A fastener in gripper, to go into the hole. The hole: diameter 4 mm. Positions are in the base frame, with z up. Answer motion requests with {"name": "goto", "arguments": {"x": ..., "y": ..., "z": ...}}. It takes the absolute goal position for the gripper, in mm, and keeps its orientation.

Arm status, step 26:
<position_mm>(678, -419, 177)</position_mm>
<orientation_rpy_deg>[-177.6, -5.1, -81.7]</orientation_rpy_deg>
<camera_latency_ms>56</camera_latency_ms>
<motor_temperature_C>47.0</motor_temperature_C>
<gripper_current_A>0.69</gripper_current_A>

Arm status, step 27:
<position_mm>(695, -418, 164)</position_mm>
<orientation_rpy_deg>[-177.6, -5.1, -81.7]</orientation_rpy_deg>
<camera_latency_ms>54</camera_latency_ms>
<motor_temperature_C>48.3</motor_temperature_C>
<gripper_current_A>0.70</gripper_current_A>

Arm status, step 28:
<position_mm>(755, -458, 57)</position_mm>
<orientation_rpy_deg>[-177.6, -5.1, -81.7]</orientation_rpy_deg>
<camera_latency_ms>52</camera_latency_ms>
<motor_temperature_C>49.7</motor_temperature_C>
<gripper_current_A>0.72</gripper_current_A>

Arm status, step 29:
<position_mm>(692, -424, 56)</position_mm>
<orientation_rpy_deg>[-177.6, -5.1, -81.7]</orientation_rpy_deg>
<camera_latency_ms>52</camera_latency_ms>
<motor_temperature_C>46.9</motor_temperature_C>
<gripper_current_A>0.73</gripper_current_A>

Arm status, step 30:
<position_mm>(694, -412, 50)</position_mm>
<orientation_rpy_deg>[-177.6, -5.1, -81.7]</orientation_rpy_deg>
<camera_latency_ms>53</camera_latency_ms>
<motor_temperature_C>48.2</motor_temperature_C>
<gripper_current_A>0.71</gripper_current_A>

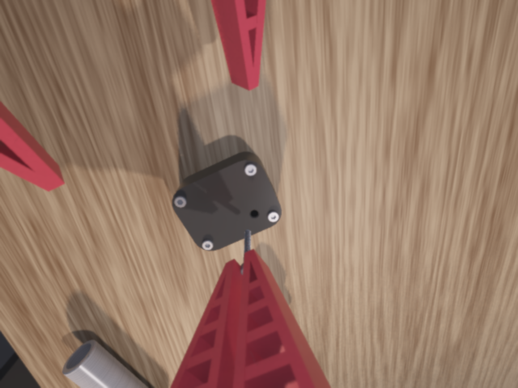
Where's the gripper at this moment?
(694, -412, 50)
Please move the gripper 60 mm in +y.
{"name": "goto", "arguments": {"x": 694, "y": -352, "z": 50}}
